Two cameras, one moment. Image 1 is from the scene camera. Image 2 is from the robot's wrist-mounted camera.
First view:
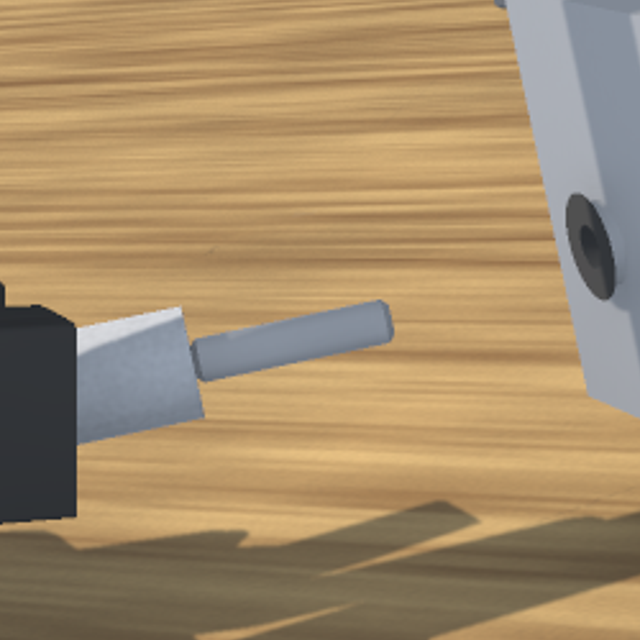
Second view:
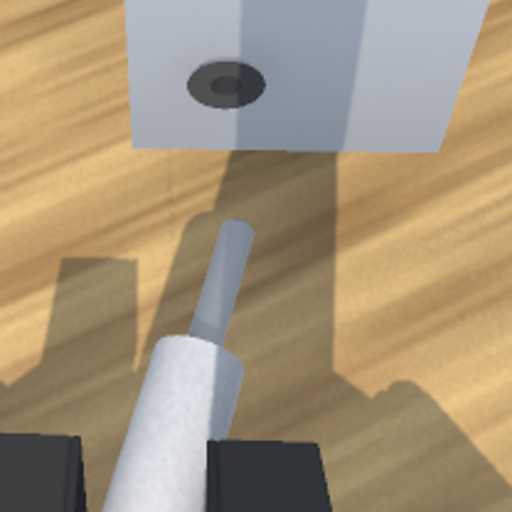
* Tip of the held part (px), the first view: (391, 319)
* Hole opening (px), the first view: (590, 246)
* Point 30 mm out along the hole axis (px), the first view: (287, 338)
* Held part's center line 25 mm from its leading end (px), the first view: (115, 378)
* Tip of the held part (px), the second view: (239, 225)
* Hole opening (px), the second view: (226, 85)
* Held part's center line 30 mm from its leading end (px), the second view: (168, 463)
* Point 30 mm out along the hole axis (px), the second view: (230, 293)
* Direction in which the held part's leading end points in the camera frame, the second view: [0.31, -0.74, 0.60]
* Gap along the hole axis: 21 mm
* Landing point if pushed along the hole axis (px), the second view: (235, 89)
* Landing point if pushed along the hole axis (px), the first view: (597, 256)
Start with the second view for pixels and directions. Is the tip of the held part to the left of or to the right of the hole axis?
Right
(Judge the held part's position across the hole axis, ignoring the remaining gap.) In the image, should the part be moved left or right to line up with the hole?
Left
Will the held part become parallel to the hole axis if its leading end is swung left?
Yes
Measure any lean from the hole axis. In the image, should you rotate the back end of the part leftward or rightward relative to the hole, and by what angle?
Rightward, 15°
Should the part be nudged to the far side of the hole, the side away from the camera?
No
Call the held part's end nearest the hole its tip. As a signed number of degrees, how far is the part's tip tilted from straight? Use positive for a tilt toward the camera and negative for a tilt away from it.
-2°
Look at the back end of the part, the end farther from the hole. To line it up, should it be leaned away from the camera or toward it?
Away
